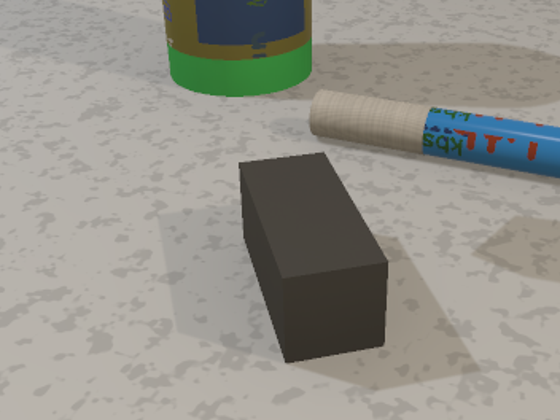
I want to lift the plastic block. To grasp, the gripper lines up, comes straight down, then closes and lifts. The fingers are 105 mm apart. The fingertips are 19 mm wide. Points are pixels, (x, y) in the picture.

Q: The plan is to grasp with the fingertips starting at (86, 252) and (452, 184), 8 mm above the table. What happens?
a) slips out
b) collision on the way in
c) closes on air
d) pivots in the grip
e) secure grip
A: e
